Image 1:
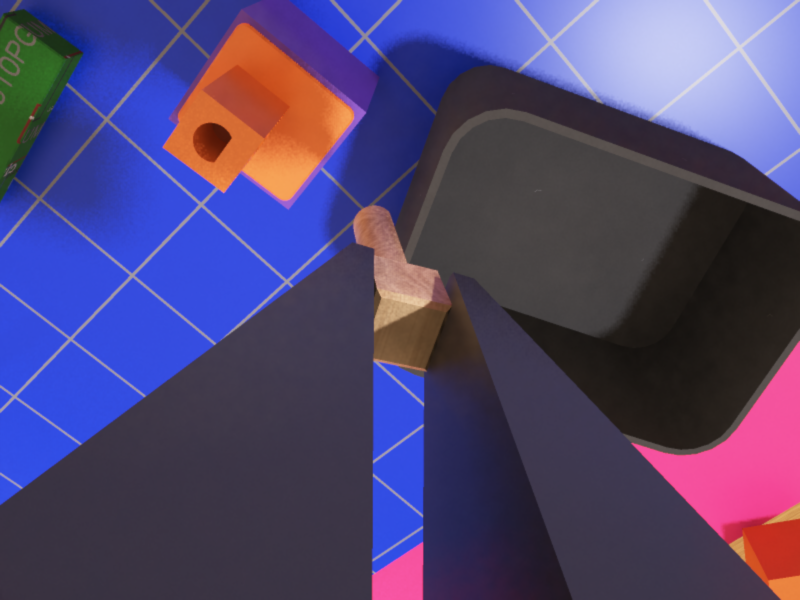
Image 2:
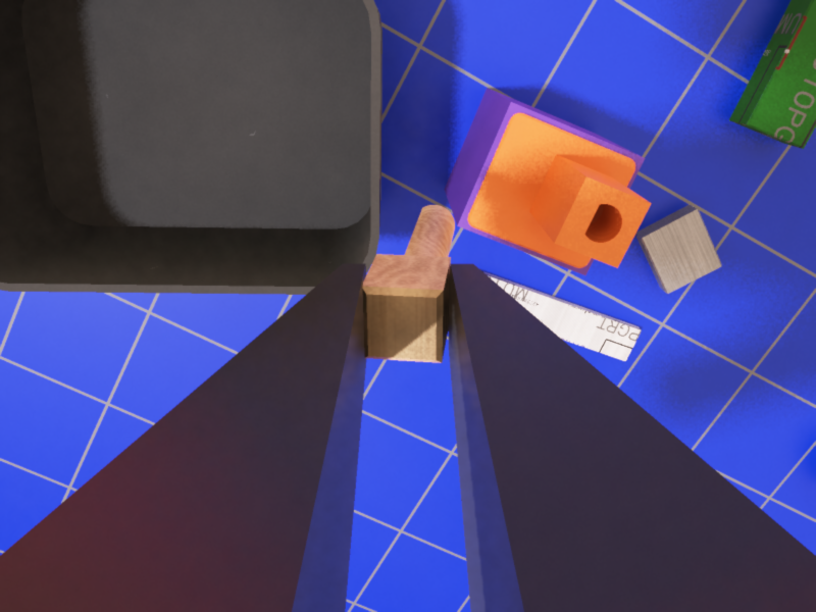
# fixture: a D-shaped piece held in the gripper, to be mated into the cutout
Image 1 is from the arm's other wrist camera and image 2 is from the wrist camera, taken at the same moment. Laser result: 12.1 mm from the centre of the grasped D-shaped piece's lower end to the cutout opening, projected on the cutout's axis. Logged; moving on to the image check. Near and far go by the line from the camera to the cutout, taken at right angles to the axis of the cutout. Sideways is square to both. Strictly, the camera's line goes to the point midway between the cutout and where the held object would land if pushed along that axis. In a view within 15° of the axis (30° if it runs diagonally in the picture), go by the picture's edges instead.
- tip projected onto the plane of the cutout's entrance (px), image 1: [377, 207]
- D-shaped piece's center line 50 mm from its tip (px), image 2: [405, 315]
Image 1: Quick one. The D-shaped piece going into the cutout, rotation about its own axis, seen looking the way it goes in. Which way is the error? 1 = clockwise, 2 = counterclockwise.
2
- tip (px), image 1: [373, 224]
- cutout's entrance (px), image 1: [213, 142]
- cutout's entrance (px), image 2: [602, 223]
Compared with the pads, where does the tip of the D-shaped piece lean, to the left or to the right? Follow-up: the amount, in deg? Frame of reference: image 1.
left, 8°
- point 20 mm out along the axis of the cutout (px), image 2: [626, 245]
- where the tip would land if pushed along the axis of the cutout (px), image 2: [431, 212]
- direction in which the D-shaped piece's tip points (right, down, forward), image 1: [-0.13, -0.44, 0.89]
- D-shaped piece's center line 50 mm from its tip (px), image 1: [400, 321]
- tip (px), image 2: [434, 224]
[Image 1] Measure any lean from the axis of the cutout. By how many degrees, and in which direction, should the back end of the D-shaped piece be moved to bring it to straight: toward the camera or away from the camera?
6°, away from the camera
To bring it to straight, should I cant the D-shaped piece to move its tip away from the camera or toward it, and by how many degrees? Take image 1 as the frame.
Tip toward the camera, 6°
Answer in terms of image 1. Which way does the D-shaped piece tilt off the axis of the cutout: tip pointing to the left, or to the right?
left
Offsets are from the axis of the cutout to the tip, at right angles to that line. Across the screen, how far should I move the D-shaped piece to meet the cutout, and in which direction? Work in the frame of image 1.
43.1 mm to the left
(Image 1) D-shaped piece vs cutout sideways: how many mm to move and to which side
43.1 mm, left
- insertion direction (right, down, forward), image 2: [-0.03, -0.35, 0.94]
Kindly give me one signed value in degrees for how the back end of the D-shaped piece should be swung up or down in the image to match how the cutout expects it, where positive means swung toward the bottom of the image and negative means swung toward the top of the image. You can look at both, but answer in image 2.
-4°
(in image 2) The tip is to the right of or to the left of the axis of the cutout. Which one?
left
